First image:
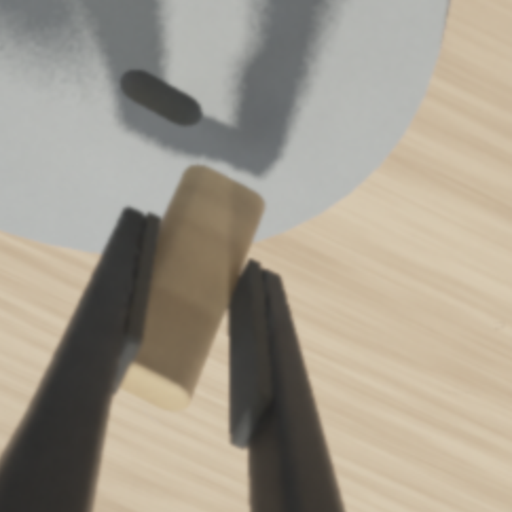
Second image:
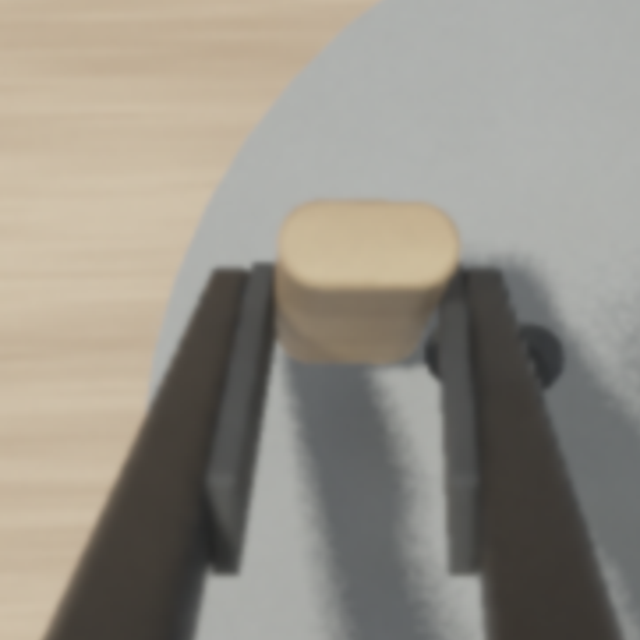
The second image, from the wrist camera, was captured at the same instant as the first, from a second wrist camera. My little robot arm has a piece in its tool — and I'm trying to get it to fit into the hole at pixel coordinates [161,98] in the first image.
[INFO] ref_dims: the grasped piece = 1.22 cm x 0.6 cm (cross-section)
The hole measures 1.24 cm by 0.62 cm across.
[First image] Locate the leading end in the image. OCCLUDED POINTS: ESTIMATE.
x=224, y=190
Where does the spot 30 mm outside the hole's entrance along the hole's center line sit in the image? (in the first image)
x=90, y=255
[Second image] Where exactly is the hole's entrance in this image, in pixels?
x=494, y=356
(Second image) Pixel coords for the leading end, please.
x=348, y=328
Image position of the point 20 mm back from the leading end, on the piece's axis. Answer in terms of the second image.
x=359, y=282
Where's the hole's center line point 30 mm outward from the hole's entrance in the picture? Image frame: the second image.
x=527, y=299
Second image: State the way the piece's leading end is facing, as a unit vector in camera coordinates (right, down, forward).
[-0.07, 0.19, 0.98]
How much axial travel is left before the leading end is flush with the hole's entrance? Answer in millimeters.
9.3 mm
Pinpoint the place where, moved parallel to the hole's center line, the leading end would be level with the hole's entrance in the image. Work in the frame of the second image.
x=347, y=344
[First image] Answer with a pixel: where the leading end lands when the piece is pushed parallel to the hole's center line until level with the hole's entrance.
x=241, y=144
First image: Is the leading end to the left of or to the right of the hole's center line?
Right
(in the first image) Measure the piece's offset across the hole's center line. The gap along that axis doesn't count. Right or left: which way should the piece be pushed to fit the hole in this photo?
It should be pushed to the left.
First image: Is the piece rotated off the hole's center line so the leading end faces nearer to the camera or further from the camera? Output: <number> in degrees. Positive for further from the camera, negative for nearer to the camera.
-1
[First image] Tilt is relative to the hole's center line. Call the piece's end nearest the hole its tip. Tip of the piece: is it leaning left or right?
Right.
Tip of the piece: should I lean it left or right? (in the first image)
Left.
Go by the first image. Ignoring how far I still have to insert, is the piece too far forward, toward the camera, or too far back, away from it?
It's too far back.
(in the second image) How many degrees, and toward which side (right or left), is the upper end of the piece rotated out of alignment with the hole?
2° to the right
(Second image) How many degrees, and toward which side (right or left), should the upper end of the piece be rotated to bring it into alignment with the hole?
2° to the left
